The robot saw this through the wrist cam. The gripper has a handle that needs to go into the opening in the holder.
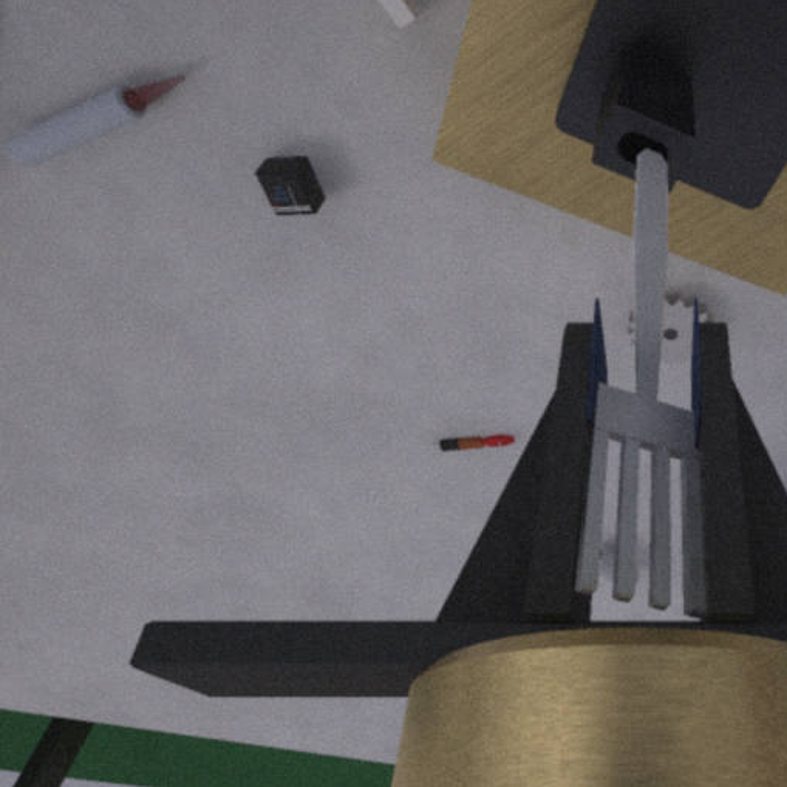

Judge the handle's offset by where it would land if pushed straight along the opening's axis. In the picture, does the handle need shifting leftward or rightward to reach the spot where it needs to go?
It needs shifting leftward.
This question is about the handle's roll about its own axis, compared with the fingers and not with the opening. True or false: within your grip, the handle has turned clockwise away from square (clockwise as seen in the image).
True
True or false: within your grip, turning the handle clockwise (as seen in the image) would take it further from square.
True
